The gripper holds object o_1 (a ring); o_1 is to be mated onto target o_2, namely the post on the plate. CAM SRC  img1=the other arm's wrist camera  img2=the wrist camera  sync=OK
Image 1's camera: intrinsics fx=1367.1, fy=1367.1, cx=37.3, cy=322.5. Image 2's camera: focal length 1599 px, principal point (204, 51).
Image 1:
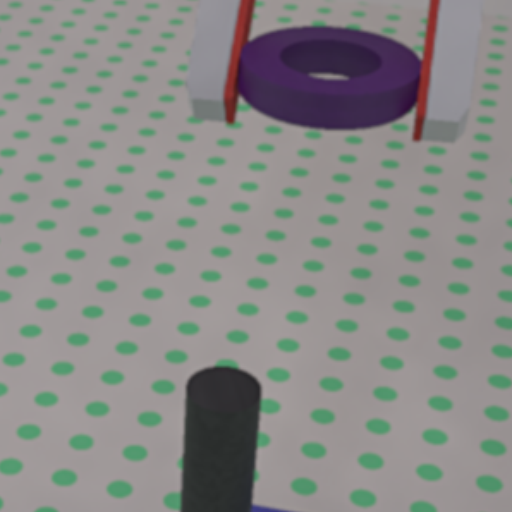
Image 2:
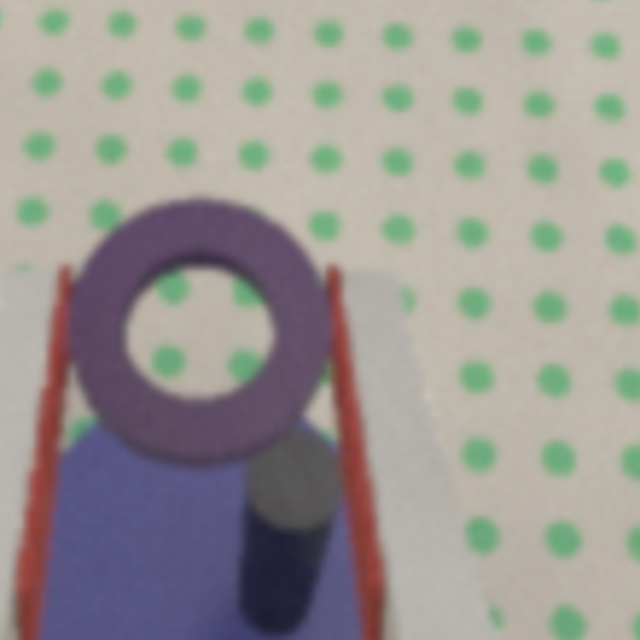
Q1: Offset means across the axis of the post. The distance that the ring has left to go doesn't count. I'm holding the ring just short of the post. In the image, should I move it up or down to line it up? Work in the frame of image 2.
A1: up

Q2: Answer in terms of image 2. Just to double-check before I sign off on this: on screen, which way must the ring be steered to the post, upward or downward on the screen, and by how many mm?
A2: Upward, 0.6 mm

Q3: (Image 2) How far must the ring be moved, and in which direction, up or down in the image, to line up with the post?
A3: 0.6 mm up

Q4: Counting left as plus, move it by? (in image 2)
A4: -8.7 mm

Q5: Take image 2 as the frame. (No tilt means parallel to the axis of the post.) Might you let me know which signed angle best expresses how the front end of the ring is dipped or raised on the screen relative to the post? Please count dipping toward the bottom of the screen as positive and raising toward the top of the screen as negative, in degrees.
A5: -2.0°

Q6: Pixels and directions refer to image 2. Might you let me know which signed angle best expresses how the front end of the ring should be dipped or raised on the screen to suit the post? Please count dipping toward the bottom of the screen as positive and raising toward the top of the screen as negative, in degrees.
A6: +2.0°

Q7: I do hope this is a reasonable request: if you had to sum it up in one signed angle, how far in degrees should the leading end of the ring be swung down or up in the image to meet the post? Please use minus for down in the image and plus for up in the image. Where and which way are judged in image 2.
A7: -2.0°
